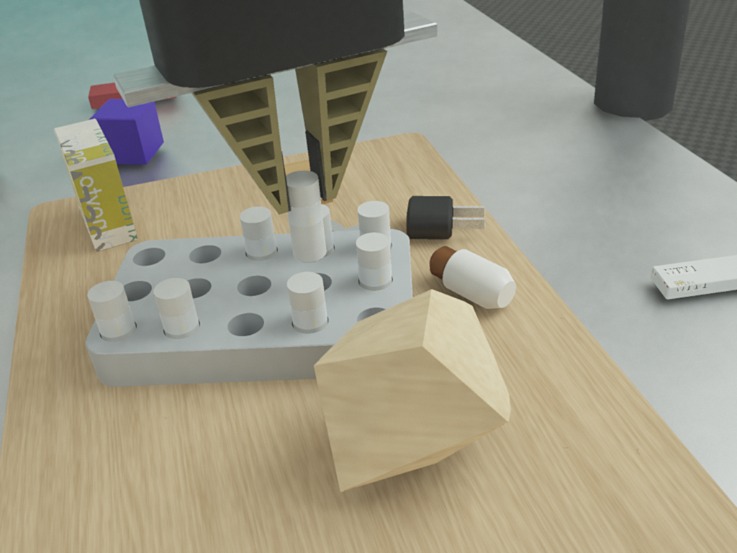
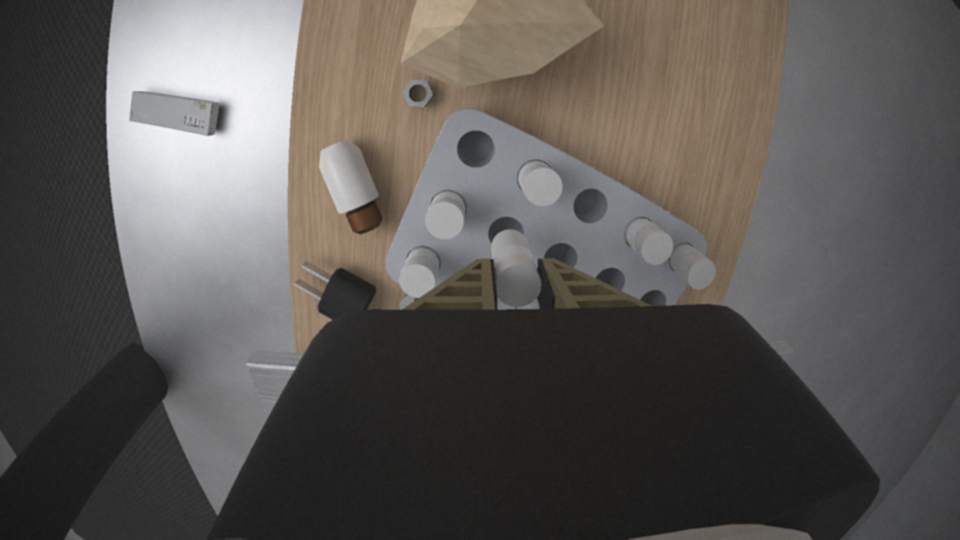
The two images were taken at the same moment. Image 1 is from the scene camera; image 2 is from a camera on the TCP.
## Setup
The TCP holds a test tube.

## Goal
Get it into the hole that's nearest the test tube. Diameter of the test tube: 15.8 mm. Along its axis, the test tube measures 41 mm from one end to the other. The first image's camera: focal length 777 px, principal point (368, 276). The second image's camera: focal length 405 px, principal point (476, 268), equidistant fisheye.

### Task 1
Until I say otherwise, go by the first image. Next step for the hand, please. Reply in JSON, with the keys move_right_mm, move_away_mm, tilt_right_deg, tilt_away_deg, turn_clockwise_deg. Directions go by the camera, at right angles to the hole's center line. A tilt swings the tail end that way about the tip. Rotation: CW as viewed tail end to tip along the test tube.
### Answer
{"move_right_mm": 0.4, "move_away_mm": -0.1, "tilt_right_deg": 0, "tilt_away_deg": 0, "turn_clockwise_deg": 0}
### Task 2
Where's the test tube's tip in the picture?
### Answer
(310, 254)
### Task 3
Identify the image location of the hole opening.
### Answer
(314, 282)
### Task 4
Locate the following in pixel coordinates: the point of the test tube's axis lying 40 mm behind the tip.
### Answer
(300, 180)
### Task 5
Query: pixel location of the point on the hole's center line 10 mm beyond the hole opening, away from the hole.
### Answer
(312, 266)
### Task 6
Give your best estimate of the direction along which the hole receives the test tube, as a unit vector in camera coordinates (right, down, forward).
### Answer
[0.06, 0.81, 0.59]
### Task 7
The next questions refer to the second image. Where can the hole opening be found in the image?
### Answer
(506, 233)
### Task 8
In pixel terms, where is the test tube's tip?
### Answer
(509, 246)
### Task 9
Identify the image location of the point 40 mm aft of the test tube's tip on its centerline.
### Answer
(517, 285)
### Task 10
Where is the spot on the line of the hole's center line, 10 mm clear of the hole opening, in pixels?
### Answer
(507, 240)
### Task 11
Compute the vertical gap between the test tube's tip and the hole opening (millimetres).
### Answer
17.0 mm
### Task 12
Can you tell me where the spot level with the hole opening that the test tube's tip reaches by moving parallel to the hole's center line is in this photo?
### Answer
(507, 234)
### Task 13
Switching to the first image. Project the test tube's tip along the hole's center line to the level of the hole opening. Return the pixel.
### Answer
(313, 283)
